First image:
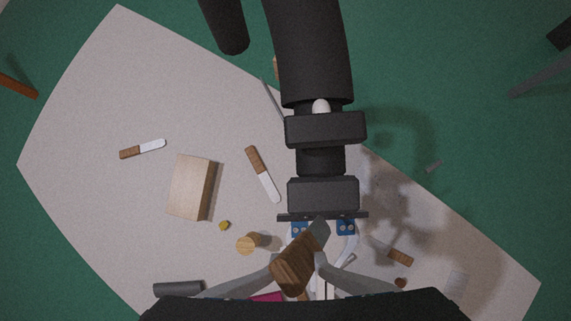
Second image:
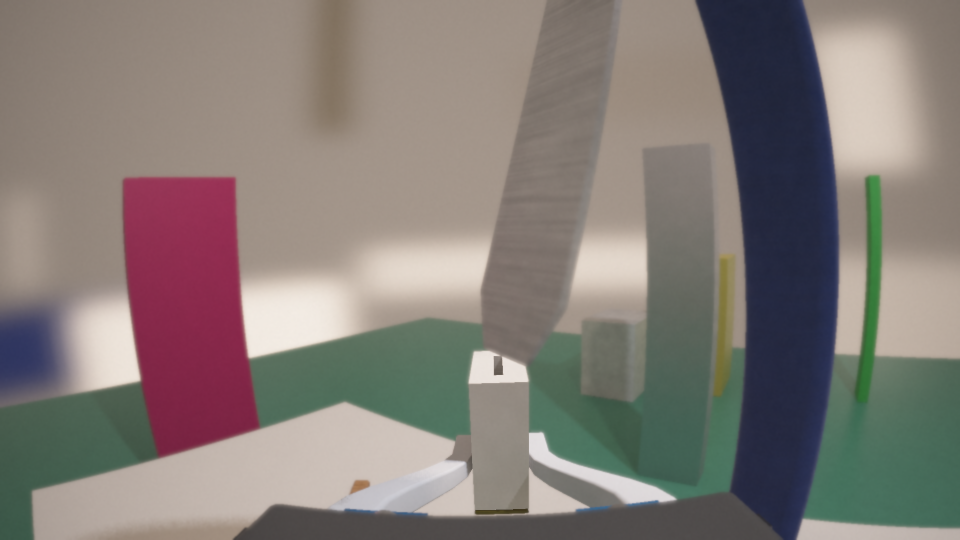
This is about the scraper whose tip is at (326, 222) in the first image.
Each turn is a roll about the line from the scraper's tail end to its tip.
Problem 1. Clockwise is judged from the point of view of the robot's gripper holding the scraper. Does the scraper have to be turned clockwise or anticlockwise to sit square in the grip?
clockwise
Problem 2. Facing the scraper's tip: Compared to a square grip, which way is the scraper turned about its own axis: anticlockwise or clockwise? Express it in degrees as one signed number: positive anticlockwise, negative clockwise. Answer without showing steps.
-33
